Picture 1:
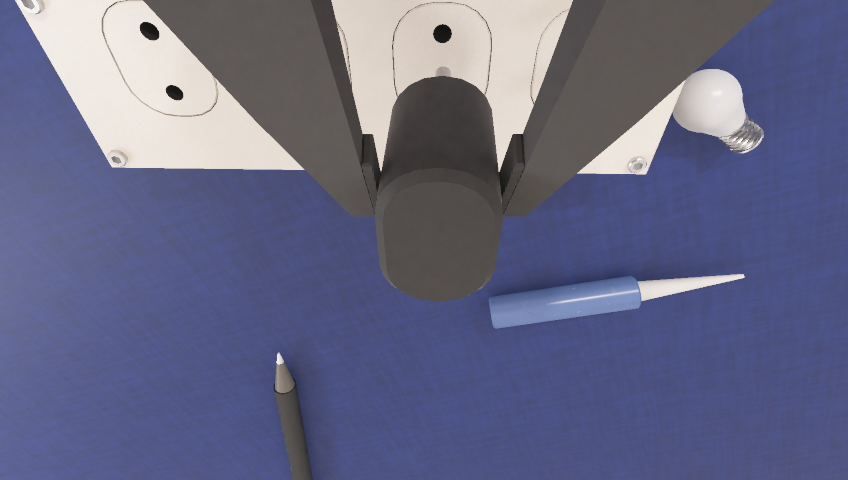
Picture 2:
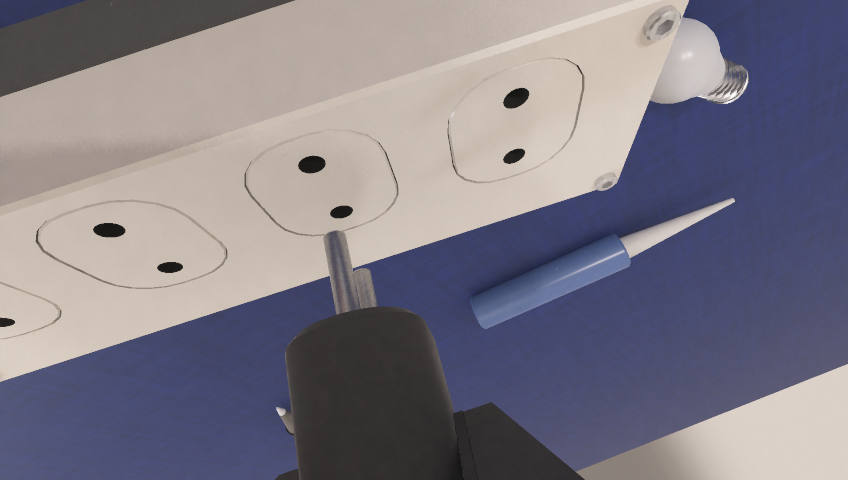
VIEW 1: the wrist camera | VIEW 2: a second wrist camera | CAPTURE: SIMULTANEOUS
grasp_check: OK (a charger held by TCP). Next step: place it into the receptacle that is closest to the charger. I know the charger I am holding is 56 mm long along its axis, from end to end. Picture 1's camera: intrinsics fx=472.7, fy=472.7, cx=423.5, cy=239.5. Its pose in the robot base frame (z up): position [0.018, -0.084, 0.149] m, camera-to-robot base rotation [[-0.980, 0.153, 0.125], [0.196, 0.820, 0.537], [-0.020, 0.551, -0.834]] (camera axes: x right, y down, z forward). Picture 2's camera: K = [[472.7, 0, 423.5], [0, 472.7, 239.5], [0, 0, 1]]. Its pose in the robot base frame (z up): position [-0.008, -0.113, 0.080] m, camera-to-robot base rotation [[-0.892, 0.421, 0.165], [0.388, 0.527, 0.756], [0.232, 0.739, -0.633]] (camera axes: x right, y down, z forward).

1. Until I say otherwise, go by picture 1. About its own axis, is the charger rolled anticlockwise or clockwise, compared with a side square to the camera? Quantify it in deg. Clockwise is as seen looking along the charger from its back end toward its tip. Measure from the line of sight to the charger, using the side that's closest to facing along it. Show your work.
Across its tip, its midline runs from (434, 104) to (449, 105)
Square to the camera, that would run from (434, 104) to (449, 105)
So it's rolled about 0°
Answer: 0 deg
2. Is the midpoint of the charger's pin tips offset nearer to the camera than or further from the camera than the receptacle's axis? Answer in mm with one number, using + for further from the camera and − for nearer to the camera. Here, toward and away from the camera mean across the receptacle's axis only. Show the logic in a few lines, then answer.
Picture 1: tip at (442, 105), receptacle at (441, 66)
Picture 2: tip at (348, 254), receptacle at (328, 190)
Let g be the gap along the axis, d the offset away from picture 1's camera, and s the offset to the right in picture 1
s ≈ 0.1 mm
In picture 1 it looks 10.4 mm out along the axis: 0.43 g + 0.9 d = 10.4
In picture 2 it looks 13.9 mm out along the axis: 0.81 g + 0.57 d - 0.14 s = 13.9
Solving: g = 13.6 mm, d = 5.0 mm
Answer: 5.0
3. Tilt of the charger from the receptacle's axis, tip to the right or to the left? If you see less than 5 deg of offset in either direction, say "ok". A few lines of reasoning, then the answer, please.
Tip at (442, 105)
50 mm back along its center line: (438, 227)
If it were straight, that would be at (443, 226)
The difference has a component of 5.4 px to the left
At about 4.76 px/mm, that's 5.4 / 4.76 = 1.1 mm
Its back end leans asin(1.1 / 50) = 1° that way, so its tip points to the right
Answer: ok
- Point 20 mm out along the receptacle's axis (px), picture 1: (441, 100)
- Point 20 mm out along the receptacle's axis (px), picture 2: (346, 273)
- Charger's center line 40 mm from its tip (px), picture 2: (389, 458)
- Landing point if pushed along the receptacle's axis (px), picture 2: (336, 202)
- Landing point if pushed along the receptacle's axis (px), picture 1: (441, 82)
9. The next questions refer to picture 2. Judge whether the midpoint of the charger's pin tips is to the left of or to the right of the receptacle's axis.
Right
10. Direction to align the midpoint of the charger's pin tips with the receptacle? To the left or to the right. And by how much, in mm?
Left, 1.2 mm
